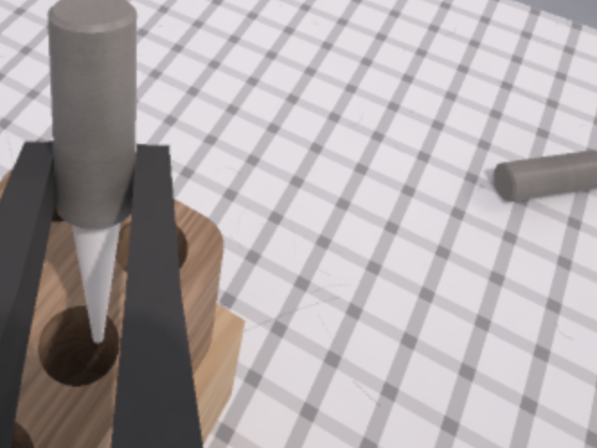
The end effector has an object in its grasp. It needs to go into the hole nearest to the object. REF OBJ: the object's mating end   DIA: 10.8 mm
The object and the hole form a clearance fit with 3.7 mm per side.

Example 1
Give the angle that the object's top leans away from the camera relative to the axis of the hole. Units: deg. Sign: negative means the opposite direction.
17
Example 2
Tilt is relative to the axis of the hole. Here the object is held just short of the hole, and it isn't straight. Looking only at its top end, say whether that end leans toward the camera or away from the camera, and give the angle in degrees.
Away from the camera, 17°
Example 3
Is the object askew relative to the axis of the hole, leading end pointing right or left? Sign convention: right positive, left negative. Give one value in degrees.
-3
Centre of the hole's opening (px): [78, 344]
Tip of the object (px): [98, 338]
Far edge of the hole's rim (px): [75, 306]
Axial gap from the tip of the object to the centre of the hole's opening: 3.4 mm
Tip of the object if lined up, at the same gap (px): [78, 337]
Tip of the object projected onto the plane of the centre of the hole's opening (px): [98, 345]
